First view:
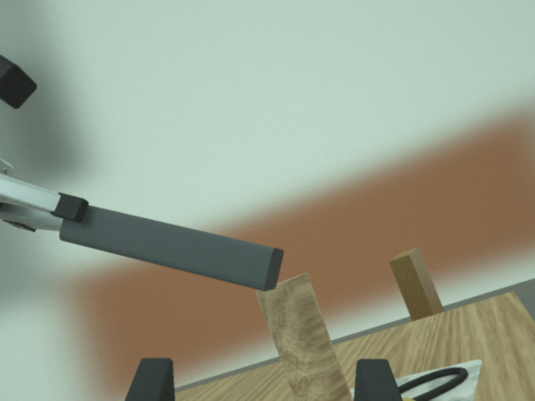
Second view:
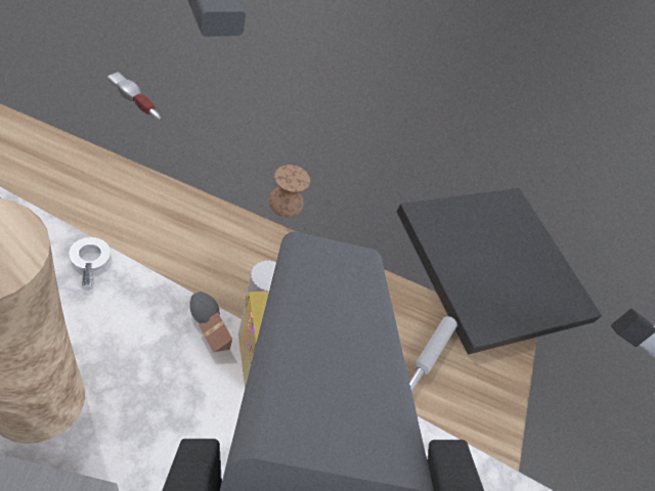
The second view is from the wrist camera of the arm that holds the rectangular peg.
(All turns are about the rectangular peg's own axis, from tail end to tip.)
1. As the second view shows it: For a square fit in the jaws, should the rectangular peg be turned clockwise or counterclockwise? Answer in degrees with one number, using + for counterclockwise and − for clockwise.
13
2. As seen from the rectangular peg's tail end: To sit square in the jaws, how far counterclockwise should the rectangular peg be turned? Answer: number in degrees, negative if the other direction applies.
13
